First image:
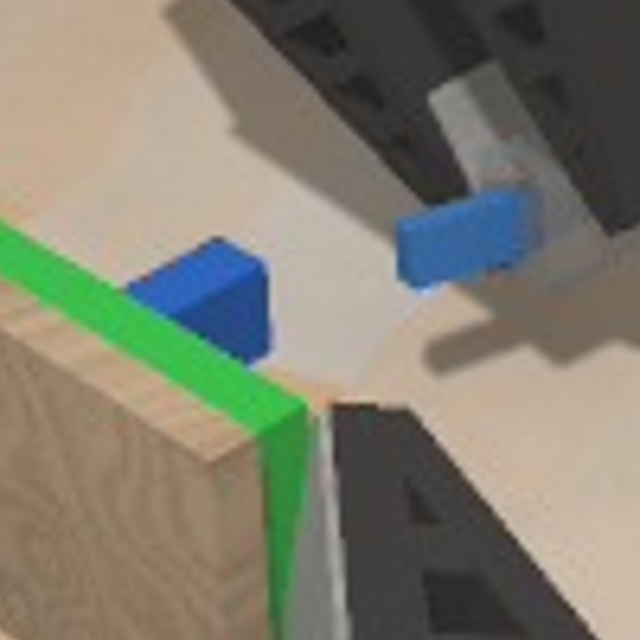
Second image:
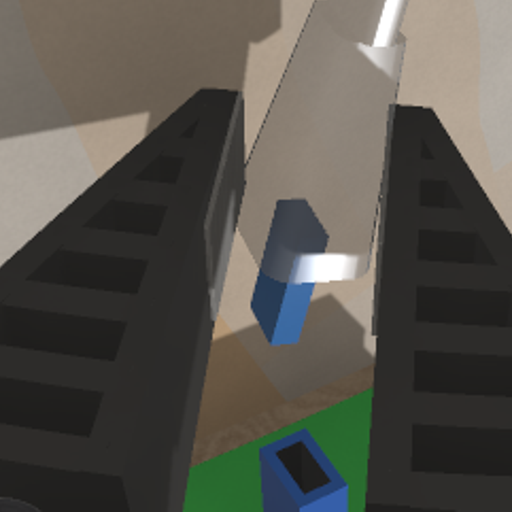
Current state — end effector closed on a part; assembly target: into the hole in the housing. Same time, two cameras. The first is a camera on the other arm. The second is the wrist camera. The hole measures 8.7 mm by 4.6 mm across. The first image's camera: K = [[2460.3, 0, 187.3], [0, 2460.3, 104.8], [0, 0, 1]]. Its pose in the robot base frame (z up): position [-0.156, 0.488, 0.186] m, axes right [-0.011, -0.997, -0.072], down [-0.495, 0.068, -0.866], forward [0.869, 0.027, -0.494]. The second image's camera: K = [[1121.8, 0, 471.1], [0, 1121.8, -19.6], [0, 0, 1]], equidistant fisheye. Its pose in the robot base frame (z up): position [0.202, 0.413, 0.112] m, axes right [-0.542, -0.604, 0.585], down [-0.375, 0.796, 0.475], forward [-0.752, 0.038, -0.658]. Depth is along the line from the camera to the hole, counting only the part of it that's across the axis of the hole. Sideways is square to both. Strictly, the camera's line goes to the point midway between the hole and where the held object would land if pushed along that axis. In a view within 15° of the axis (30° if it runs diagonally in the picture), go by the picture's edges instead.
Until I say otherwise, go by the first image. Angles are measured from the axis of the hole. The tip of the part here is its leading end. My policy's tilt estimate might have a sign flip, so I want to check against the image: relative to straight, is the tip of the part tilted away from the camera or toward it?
The tip is tilted away from the camera.
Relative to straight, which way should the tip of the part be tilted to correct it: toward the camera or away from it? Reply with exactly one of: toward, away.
toward
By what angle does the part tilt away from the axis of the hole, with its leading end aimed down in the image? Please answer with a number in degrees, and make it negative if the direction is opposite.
-11
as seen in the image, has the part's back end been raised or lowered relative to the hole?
it's been lowered.
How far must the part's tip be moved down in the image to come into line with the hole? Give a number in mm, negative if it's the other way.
-5
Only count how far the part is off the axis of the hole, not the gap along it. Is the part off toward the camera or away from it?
away
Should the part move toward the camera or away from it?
toward
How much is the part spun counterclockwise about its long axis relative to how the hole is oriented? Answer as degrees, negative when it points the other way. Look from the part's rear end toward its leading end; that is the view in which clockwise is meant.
-8
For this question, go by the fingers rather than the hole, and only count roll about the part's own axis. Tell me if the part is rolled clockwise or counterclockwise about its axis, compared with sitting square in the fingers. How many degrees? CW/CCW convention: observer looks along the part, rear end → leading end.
28° counterclockwise
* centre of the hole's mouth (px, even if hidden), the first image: (244, 293)
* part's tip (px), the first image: (402, 256)
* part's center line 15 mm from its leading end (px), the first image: (509, 222)
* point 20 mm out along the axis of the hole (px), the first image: (370, 222)
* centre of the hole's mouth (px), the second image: (302, 467)
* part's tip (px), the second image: (273, 325)
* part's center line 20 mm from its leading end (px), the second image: (305, 208)
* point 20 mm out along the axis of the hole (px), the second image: (301, 386)
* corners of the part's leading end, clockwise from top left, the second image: (249, 307), (275, 304), (297, 344), (270, 346)
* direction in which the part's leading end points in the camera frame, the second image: [-0.30, 0.89, 0.35]
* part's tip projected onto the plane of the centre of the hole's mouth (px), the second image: (276, 432)
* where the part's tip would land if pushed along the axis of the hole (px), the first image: (247, 347)
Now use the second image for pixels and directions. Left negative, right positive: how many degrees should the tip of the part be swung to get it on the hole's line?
13°
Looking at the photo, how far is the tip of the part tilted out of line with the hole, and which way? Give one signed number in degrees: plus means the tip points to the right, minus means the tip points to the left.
-13°
